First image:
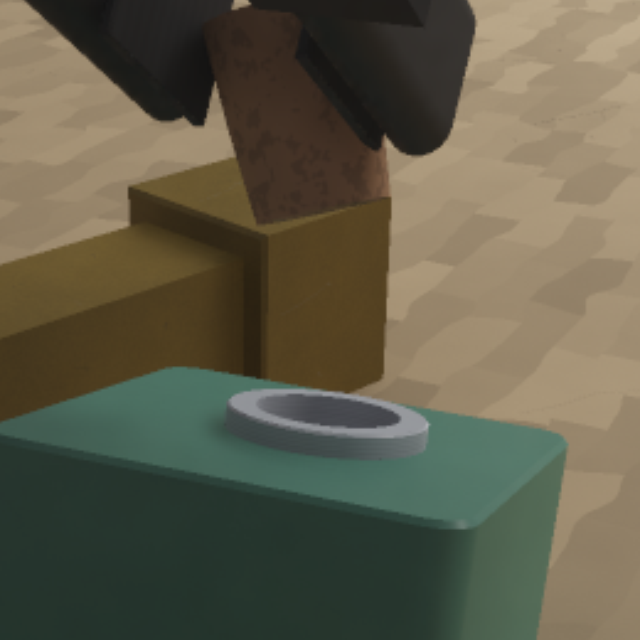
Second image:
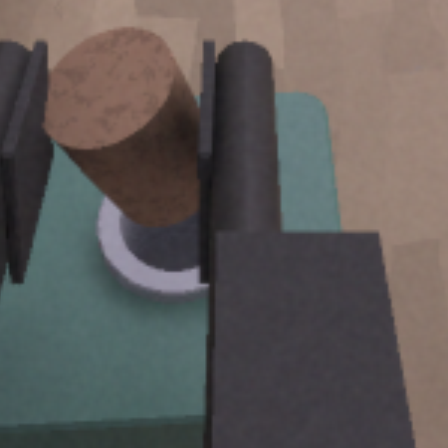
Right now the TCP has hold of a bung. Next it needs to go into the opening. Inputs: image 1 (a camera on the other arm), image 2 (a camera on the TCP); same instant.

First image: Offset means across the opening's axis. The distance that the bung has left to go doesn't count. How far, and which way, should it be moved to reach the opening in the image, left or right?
4 mm right
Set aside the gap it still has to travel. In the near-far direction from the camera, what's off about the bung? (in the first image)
It's too near the camera.
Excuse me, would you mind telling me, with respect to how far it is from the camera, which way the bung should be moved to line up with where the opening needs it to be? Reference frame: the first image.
Farther from the camera
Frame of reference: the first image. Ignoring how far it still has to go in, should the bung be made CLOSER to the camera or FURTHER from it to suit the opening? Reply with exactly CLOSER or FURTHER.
FURTHER
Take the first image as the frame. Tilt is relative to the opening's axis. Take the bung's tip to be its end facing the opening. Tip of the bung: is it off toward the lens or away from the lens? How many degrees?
Toward the lens, 7°
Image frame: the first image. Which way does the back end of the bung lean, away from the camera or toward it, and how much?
Away from the camera, 7 degrees.
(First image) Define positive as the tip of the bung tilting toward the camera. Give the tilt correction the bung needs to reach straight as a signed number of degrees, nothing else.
-7
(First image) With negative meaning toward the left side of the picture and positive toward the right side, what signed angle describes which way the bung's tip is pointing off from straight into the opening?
+18°
